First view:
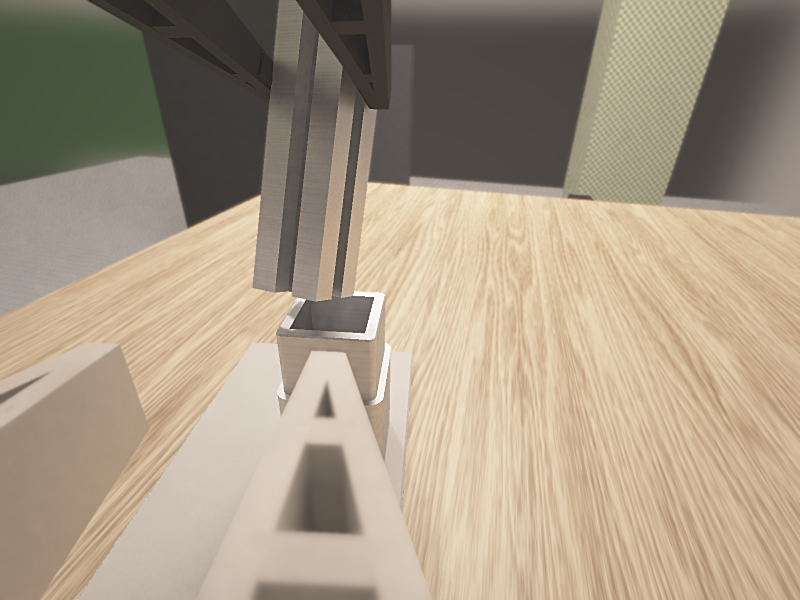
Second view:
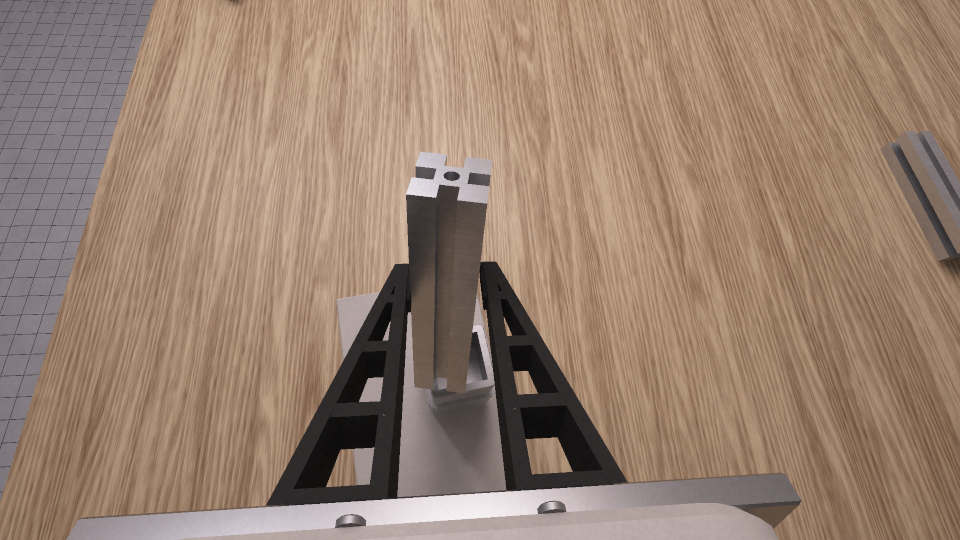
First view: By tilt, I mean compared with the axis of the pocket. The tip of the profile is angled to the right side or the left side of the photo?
It is angled to the left side.

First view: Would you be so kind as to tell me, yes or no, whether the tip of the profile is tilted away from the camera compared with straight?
No

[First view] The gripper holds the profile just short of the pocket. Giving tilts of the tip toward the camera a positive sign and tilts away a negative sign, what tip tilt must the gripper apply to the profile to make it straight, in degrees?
-19°

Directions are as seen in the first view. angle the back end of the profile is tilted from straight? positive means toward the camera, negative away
-19°

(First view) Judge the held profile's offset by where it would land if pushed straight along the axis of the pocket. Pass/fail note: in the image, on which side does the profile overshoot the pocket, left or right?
Left

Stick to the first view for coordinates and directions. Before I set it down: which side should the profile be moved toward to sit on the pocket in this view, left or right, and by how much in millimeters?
Right, 8.0 millimeters

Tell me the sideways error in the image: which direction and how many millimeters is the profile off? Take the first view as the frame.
Left, 8.0 mm

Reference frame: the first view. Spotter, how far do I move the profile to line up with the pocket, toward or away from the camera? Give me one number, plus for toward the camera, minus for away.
-1.4 mm

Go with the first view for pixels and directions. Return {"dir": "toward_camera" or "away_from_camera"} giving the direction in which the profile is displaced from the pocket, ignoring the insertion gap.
{"dir": "toward_camera"}

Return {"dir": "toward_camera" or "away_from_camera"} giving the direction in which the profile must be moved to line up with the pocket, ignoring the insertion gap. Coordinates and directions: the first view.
{"dir": "away_from_camera"}
